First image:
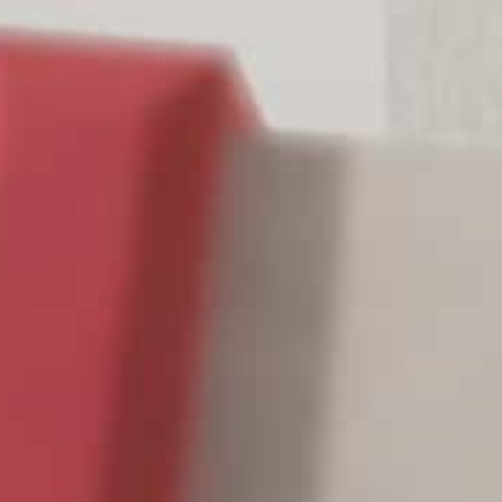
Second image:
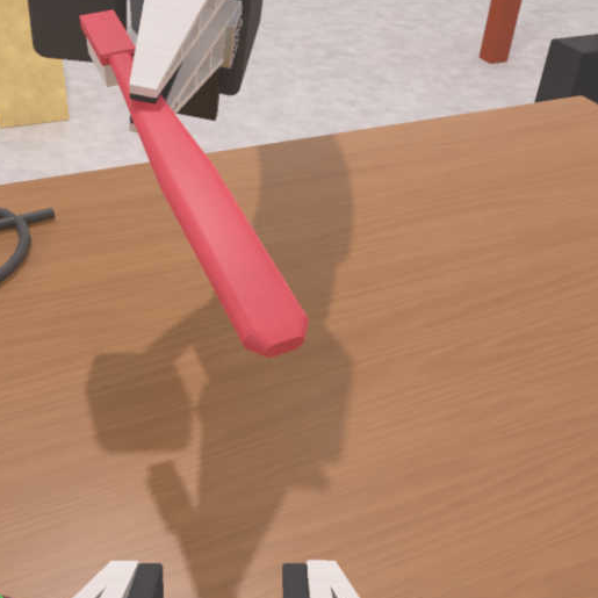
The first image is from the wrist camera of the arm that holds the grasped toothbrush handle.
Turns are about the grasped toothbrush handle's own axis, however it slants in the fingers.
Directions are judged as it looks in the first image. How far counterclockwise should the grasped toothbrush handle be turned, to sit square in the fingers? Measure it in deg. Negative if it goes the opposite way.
5

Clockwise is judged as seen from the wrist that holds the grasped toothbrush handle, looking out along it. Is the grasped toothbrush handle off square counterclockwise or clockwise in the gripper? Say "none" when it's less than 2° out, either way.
Clockwise

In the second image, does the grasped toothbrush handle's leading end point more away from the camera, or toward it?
Toward

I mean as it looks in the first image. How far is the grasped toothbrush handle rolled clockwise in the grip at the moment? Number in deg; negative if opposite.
5

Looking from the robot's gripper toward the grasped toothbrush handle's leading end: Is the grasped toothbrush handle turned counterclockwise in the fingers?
No
